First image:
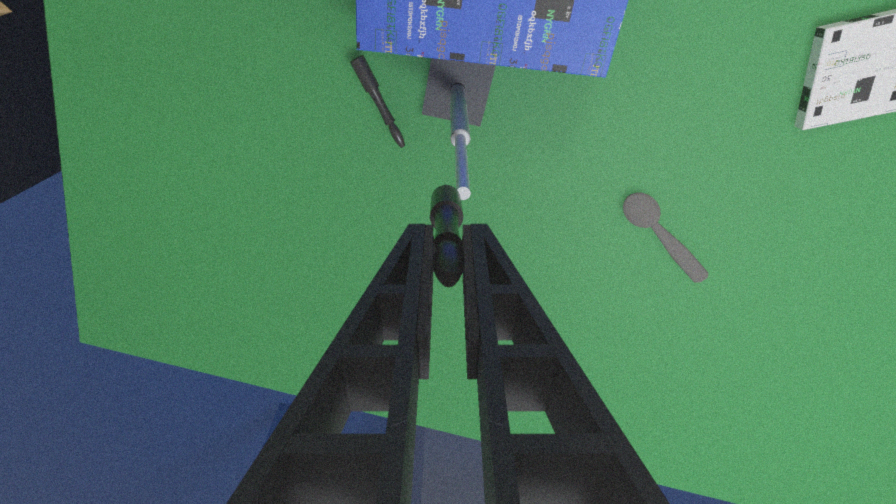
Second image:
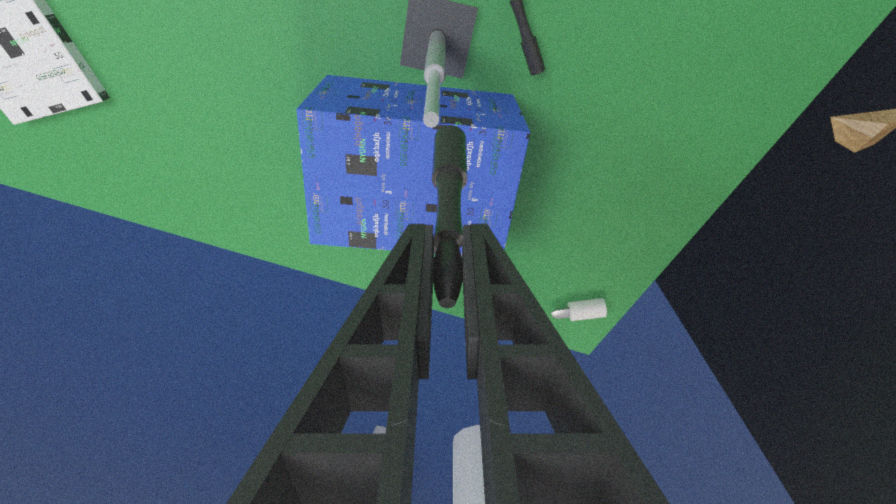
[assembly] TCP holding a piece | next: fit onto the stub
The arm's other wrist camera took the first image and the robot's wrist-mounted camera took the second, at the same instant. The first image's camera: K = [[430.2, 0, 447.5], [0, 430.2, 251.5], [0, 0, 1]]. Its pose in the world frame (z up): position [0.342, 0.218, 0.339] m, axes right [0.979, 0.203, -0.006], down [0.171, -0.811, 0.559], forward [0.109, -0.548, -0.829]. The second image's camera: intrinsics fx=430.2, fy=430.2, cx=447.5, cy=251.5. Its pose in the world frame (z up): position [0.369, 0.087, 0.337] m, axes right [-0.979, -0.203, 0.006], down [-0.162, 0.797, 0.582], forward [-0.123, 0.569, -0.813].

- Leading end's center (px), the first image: (445, 199)
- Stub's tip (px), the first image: (463, 193)
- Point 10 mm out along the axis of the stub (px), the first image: (463, 204)
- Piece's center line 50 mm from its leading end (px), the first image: (447, 245)
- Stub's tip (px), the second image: (431, 119)
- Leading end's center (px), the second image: (450, 138)
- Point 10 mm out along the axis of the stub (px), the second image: (430, 128)
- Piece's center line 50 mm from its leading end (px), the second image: (448, 239)
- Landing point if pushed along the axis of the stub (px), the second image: (449, 127)
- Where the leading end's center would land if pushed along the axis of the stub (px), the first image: (446, 186)
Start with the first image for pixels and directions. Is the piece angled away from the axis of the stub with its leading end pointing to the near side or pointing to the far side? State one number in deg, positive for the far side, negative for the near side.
+12
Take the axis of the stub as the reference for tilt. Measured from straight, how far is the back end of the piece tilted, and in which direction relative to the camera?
12°, toward the camera
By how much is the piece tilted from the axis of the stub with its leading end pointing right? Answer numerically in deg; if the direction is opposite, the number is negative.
-1
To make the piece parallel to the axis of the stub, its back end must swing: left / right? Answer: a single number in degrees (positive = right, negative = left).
-1
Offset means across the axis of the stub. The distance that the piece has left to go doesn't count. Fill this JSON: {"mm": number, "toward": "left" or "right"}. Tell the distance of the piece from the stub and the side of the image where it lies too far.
{"mm": 7, "toward": "left"}
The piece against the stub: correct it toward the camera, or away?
away
